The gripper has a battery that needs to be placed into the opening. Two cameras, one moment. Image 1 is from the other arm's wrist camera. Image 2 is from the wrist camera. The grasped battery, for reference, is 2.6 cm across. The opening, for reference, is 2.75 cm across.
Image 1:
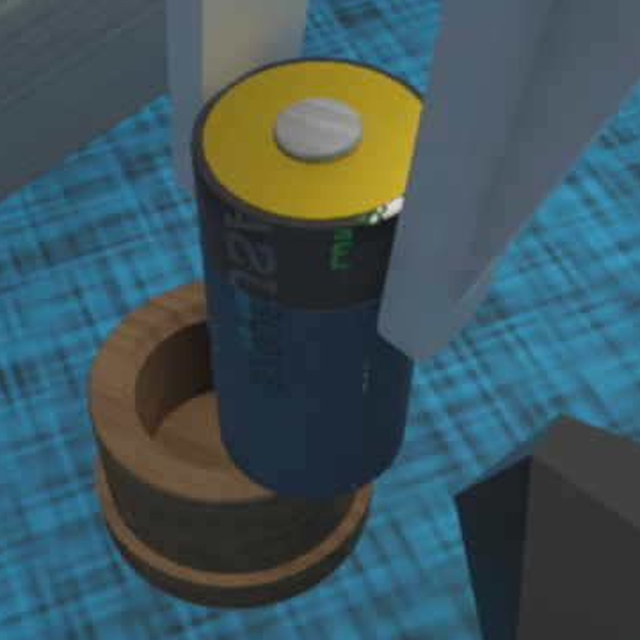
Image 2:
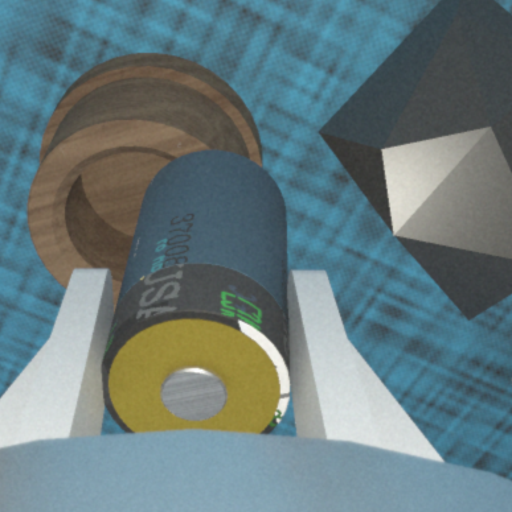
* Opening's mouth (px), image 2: [138, 227]
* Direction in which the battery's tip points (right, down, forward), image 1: [0.03, 0.53, 0.85]
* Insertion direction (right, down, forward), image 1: [0.03, 0.53, 0.85]
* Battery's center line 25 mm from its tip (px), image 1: [314, 301]
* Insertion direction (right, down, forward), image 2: [0.05, -0.60, 0.80]
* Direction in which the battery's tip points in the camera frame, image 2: [0.05, -0.60, 0.80]
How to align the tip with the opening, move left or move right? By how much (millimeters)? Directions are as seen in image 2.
13 mm left
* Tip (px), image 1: [311, 421]
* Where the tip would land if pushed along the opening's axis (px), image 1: [311, 422]
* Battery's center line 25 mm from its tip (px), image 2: [205, 291]
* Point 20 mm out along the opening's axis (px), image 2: [123, 286]
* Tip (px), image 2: [213, 216]
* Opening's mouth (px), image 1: [227, 381]
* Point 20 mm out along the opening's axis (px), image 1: [219, 285]
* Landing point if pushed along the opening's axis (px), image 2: [213, 216]
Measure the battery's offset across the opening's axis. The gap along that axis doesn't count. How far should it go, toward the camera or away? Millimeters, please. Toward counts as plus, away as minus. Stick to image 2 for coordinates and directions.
-5 mm
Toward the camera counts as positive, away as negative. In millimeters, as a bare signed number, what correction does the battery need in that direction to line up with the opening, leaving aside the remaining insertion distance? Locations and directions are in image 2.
-5
